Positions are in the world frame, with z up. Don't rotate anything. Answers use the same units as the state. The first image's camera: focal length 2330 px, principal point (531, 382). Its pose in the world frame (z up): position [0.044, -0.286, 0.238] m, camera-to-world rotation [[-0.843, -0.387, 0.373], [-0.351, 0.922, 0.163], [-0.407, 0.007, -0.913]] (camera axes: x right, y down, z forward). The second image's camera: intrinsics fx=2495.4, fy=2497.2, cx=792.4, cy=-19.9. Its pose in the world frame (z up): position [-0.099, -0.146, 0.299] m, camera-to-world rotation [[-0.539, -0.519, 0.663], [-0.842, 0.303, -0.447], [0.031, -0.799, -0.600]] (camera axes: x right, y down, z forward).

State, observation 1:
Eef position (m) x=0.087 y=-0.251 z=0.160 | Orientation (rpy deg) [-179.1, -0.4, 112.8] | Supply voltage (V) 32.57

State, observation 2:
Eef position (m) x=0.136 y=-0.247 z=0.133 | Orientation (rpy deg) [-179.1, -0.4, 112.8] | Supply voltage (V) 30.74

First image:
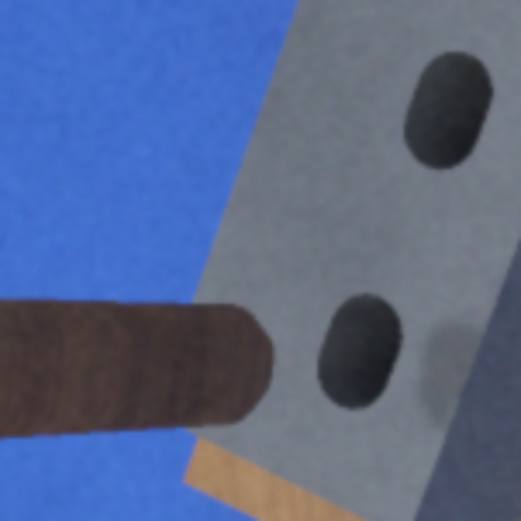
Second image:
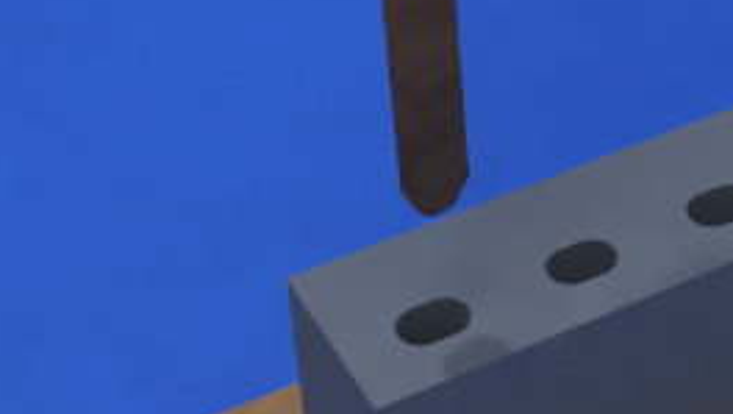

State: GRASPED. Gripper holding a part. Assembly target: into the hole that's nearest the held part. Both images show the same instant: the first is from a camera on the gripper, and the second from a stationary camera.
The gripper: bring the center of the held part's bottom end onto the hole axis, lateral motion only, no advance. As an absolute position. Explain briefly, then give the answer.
Now at x=0.136 y=-0.247 z=0.133
Move by x=0.004 y=0.000 z=0.000
x: 0.136 + 0.004 = 0.140
y: -0.247 + 0.000 = -0.247
z: 0.133 + 0.000 = 0.133
=> x=0.140 y=-0.247 z=0.133

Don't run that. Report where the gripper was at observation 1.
x=0.087 y=-0.251 z=0.160

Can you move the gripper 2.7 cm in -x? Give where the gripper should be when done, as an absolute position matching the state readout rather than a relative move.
x=0.109 y=-0.247 z=0.133

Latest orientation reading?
[-179.1, -0.4, 112.8]
